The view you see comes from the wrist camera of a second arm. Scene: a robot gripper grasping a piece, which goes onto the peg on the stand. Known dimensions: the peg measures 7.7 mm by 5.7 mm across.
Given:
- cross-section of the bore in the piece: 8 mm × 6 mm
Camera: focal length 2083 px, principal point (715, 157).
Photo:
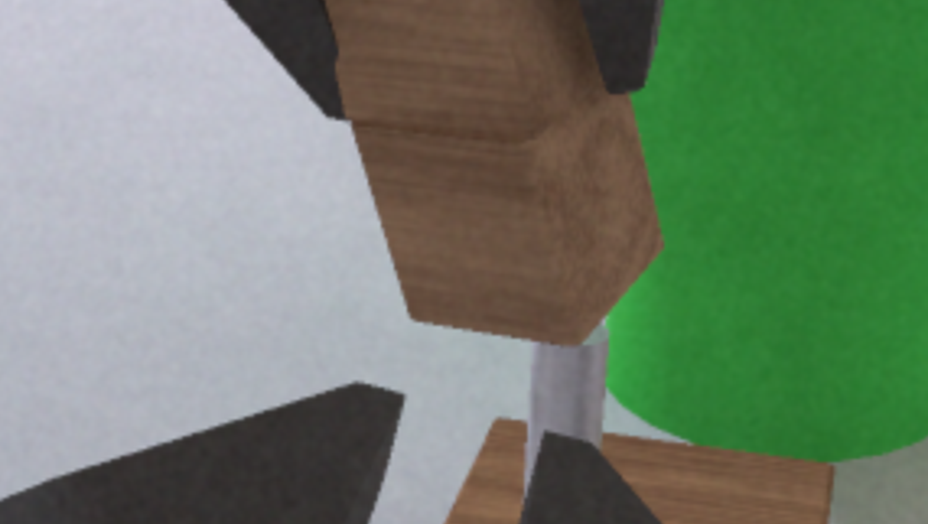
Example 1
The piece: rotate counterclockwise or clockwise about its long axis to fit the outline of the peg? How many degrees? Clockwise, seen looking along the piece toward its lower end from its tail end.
21 deg counterclockwise
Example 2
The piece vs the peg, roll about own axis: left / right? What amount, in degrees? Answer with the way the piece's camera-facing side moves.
21 deg left
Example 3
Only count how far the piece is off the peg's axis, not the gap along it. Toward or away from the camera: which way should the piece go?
Away from the camera
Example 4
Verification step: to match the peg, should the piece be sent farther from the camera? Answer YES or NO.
YES
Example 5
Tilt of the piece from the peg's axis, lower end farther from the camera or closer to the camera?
farther
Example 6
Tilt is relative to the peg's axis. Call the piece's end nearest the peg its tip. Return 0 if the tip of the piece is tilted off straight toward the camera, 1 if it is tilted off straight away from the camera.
1
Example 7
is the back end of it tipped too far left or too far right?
left
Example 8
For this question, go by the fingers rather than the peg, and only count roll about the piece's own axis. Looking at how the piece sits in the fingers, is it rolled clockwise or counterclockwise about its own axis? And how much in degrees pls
21 deg clockwise
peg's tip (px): (571, 330)
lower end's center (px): (538, 283)
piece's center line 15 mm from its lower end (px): (501, 143)
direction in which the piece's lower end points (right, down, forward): [0.18, 0.85, 0.50]
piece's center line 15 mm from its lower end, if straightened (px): (547, 130)
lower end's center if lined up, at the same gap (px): (578, 226)
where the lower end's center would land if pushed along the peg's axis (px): (531, 393)
